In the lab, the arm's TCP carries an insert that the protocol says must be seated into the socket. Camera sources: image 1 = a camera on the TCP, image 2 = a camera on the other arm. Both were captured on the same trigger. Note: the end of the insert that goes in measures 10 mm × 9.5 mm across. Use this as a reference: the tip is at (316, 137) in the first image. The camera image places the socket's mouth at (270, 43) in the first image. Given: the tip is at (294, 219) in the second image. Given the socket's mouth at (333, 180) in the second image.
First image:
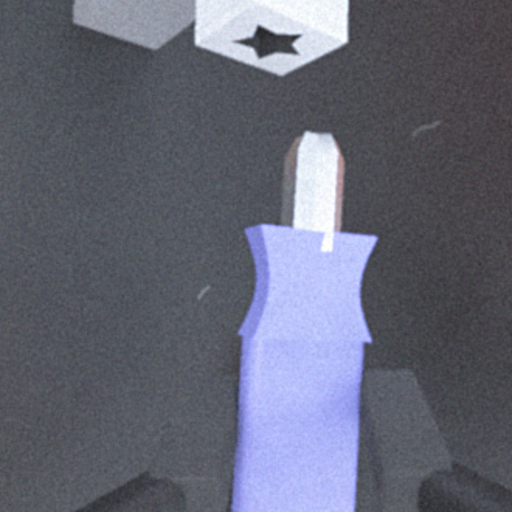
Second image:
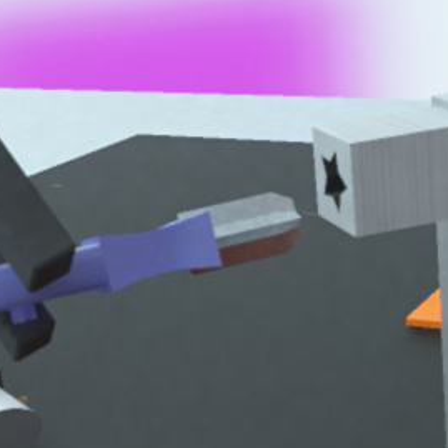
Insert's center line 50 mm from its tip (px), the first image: (298, 440)
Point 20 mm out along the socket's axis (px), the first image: (268, 173)
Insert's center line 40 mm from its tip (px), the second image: (53, 275)
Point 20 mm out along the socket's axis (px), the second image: (222, 200)
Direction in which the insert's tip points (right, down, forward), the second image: [0.95, -0.23, 0.22]
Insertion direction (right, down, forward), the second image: [0.95, -0.18, 0.25]
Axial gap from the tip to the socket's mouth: 11.6 mm
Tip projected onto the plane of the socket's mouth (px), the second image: (361, 206)
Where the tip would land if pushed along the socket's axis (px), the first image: (317, 69)
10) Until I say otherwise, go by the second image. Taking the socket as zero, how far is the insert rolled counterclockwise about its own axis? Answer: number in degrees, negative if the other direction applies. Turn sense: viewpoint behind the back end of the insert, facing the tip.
18
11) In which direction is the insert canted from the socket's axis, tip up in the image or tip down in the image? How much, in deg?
Up, 3°
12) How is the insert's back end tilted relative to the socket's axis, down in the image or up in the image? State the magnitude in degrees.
Down, 3°
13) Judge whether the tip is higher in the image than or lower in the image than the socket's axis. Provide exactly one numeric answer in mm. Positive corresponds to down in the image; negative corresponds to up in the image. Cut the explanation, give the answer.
5.1
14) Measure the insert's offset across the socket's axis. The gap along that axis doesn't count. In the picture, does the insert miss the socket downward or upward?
It misses downward in the picture.
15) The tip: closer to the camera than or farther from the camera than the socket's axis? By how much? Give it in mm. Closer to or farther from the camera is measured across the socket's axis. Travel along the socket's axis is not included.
Closer, 10.3 mm
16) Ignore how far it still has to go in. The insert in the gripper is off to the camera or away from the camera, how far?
To the camera, 10.3 mm.
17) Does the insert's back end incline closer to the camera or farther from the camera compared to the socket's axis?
Farther
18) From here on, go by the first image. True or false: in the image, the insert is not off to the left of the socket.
True
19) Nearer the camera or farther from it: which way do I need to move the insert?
Nearer the camera.
